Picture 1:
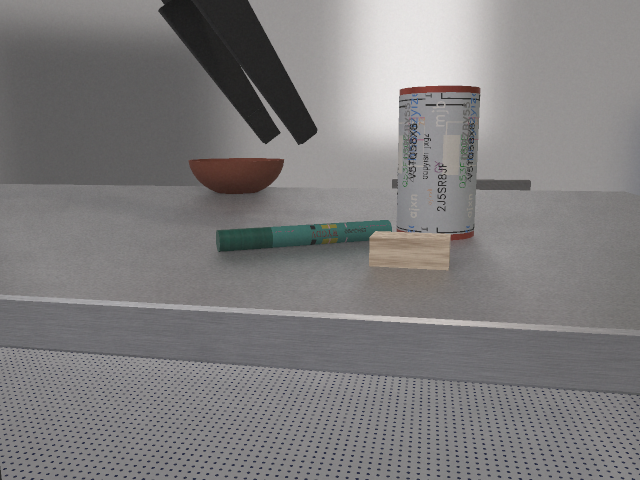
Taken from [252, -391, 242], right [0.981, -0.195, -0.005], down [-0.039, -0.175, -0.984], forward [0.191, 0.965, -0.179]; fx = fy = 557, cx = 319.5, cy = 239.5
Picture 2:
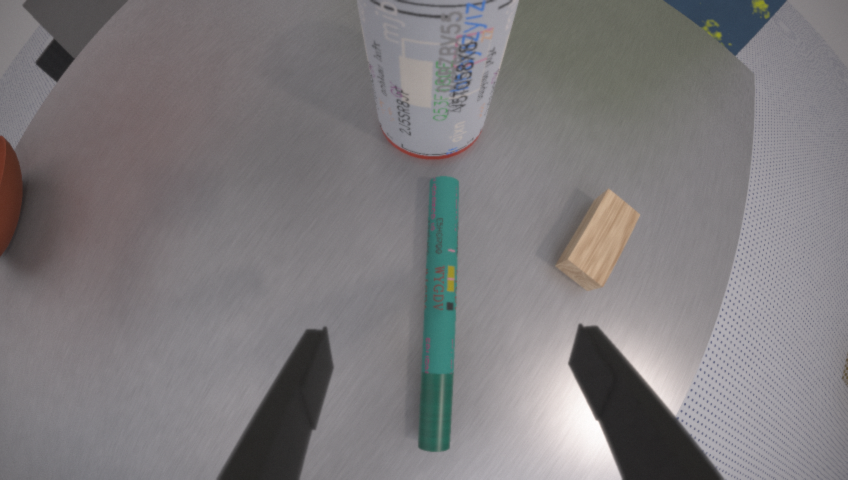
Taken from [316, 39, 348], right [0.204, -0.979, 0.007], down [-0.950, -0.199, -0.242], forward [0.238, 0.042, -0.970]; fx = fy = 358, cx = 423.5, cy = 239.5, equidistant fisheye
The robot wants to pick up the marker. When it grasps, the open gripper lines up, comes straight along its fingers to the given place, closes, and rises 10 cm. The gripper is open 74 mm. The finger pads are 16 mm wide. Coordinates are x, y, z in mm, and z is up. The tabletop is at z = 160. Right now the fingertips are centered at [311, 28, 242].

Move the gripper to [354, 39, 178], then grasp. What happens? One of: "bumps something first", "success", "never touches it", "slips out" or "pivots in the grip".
slips out

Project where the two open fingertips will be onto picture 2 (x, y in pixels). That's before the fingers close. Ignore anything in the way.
[362, 249] and [512, 249]

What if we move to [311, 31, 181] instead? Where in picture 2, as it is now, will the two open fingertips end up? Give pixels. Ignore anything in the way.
[355, 339] and [513, 338]

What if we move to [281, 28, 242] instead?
[312, 439] and [553, 436]

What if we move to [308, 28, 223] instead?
[342, 353] and [549, 351]

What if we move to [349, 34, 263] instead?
[323, 201] and [597, 205]
